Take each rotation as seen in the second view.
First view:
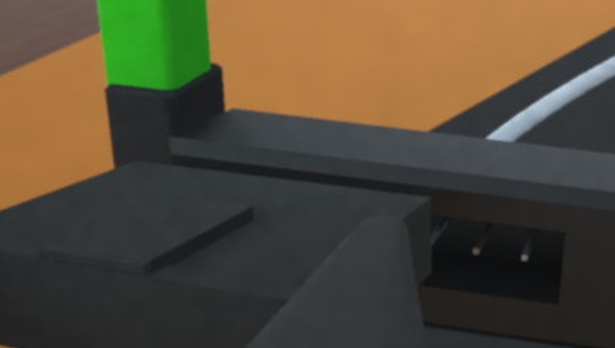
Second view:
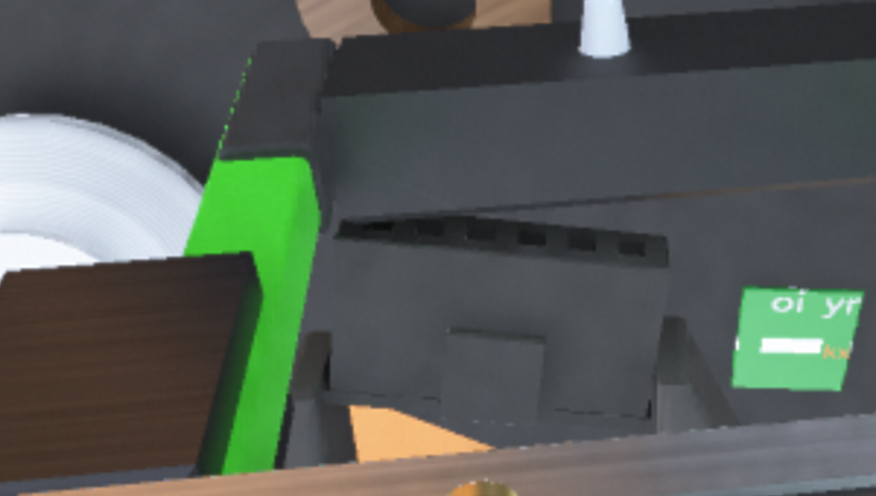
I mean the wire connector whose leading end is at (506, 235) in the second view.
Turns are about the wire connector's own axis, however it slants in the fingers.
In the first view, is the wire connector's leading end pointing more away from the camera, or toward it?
away
